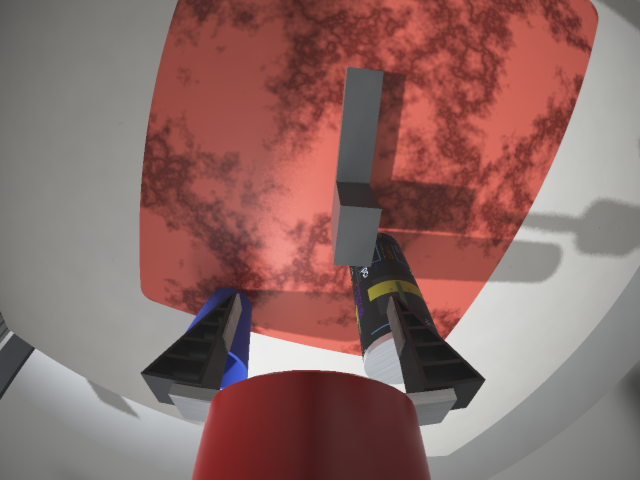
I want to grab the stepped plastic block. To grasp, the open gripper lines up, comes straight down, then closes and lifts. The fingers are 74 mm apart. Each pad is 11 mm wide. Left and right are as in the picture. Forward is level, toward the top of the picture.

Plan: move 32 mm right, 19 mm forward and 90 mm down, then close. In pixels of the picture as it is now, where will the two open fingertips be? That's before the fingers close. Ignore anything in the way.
(309, 200) and (408, 204)

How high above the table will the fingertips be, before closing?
48 mm

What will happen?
It's held firmly, and lifts cleanly.

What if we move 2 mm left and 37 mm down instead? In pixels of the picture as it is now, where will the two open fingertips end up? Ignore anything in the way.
(250, 262) and (373, 264)

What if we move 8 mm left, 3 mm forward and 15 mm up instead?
(216, 316) and (377, 321)

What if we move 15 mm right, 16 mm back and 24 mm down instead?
(278, 296) and (401, 297)

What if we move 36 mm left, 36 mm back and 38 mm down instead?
(210, 304) and (316, 308)
